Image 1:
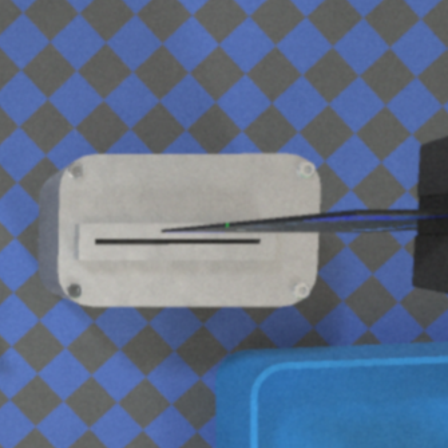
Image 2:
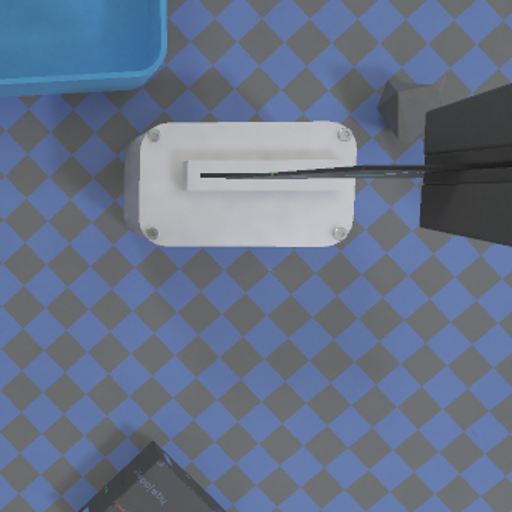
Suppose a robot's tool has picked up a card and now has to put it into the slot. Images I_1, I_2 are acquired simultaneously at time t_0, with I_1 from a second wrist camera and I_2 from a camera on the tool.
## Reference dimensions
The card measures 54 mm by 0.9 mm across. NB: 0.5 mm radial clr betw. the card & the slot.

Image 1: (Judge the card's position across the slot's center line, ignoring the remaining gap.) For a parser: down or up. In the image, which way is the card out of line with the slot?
up
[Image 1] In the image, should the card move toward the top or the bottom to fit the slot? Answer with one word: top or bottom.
bottom
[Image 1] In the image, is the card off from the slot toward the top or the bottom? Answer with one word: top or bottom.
top
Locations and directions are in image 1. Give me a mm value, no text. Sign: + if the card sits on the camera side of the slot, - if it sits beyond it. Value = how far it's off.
-6
